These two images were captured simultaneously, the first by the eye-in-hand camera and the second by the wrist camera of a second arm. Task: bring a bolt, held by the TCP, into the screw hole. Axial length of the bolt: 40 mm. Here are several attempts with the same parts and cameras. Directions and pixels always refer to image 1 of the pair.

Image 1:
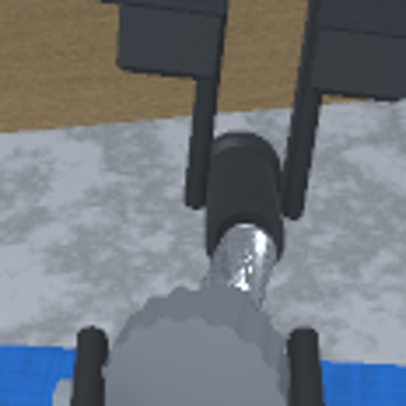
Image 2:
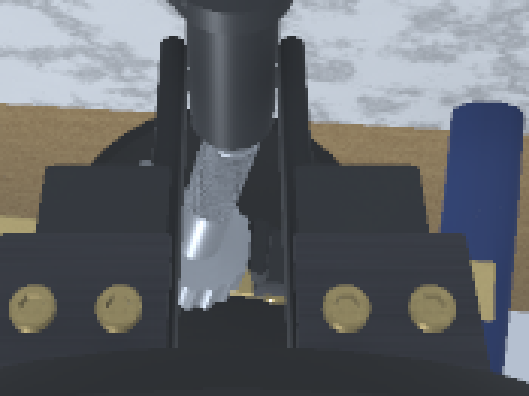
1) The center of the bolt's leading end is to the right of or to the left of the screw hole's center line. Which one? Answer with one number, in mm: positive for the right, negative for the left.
0
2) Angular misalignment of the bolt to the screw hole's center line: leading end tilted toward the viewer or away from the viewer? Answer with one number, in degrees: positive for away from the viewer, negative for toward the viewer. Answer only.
1
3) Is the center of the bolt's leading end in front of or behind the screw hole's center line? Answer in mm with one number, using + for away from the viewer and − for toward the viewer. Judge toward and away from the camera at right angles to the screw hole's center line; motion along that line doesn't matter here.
0

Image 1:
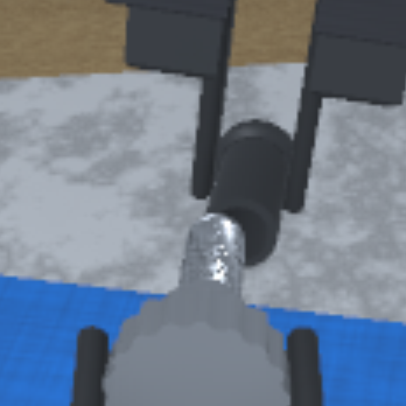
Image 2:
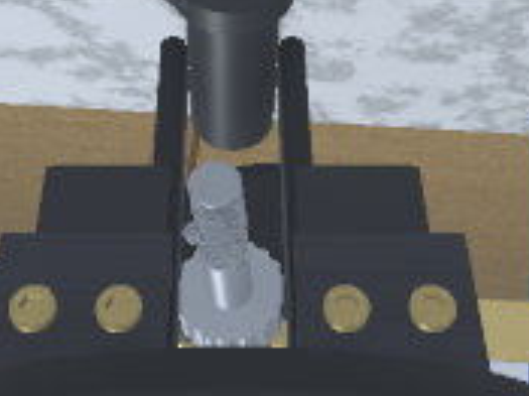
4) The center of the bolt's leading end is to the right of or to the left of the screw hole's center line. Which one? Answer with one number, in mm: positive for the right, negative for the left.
-3
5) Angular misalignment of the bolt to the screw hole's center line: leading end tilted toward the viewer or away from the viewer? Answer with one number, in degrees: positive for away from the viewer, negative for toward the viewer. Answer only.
3
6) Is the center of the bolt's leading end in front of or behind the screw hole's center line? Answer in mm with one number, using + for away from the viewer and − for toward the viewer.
-4

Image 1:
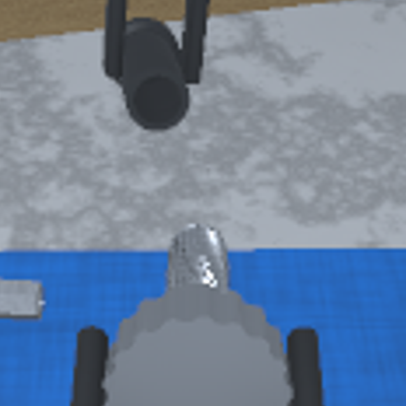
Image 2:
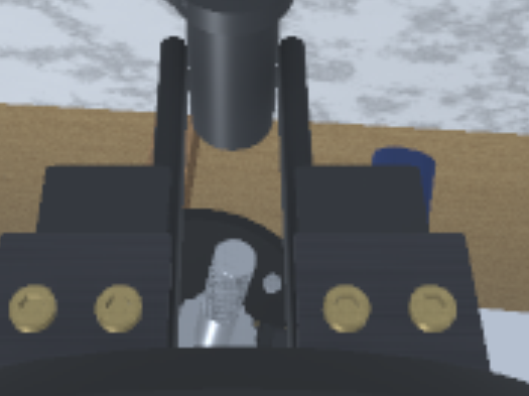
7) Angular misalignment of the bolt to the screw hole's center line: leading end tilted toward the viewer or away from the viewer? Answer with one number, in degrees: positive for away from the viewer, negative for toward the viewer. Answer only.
6
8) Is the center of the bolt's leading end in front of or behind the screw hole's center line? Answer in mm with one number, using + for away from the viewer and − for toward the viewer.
4

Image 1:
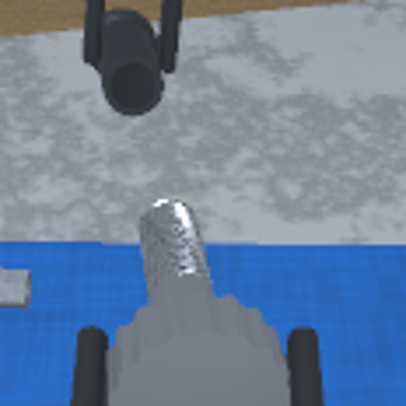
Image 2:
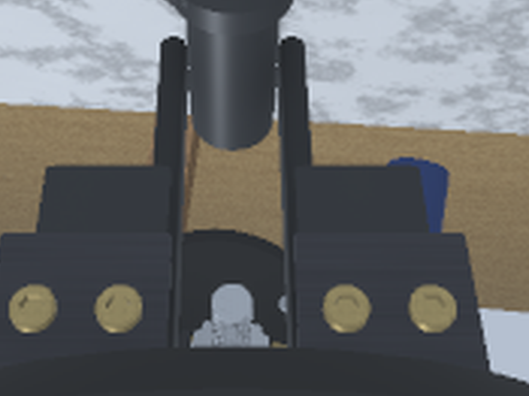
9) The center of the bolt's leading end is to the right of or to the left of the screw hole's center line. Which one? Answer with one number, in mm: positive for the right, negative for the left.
0
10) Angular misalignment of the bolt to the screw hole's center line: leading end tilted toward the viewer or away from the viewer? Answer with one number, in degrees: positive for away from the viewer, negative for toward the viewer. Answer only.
-3
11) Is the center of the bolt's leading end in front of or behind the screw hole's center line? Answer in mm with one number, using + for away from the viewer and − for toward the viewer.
0

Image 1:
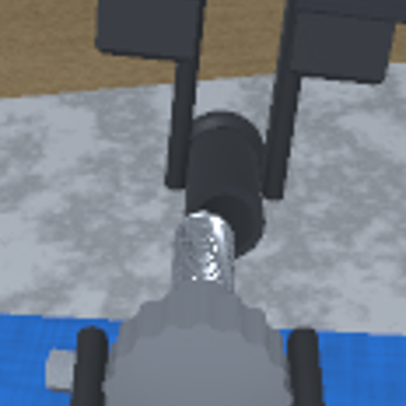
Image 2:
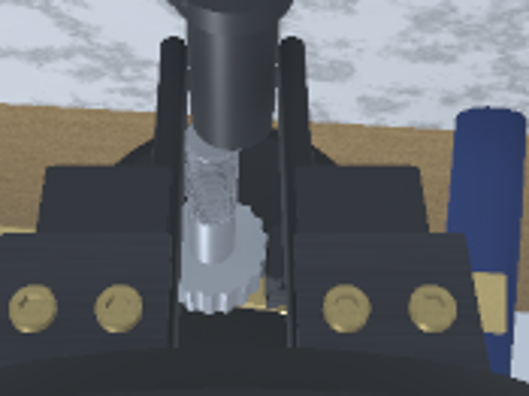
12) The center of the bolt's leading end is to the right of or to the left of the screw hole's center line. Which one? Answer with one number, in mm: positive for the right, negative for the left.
-3
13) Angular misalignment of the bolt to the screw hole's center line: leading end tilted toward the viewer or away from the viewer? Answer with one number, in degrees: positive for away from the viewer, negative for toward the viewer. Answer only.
-1
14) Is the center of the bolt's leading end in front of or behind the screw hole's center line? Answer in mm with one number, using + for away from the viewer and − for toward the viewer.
0

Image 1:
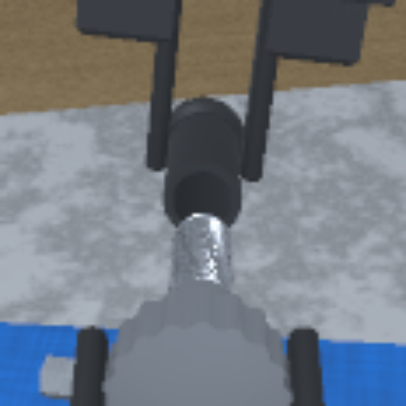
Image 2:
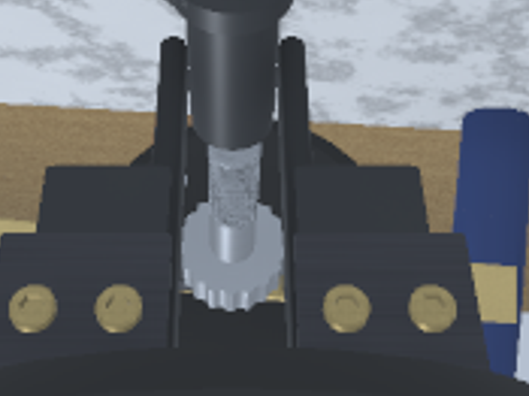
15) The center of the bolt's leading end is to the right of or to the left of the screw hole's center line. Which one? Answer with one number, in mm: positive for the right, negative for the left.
0
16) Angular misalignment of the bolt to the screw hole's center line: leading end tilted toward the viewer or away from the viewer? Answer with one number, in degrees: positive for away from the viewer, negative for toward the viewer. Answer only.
-2
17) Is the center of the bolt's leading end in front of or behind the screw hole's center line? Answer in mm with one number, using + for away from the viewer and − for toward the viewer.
2
